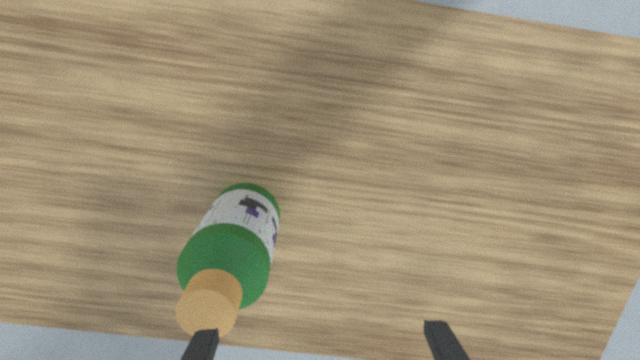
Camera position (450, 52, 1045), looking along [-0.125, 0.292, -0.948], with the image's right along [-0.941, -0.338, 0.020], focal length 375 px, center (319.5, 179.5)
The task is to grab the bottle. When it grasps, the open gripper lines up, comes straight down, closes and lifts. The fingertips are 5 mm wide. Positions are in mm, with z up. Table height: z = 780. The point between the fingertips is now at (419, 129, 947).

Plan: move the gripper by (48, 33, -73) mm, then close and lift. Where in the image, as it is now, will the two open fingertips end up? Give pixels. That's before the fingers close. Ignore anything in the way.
(144, 258) and (271, 254)

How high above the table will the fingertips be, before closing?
94 mm

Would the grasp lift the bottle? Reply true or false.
false
